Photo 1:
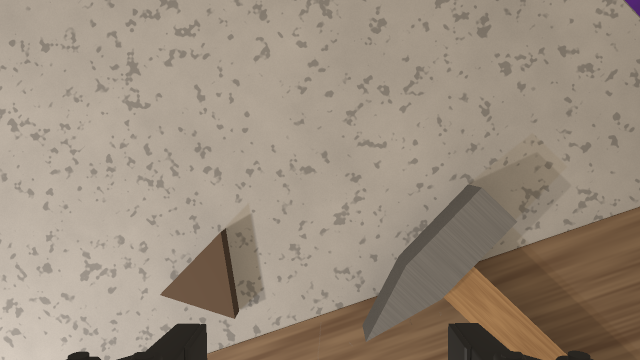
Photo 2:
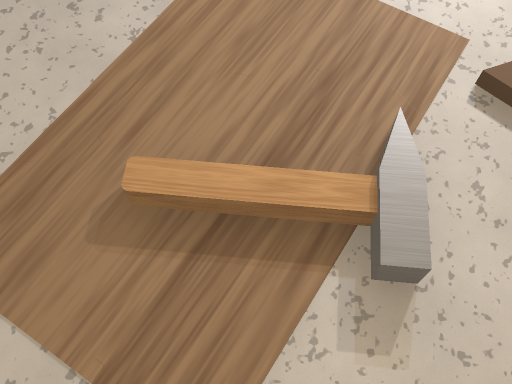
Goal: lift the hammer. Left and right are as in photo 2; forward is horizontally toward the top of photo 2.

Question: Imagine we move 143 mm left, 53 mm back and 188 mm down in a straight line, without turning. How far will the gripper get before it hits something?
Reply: About 209 mm
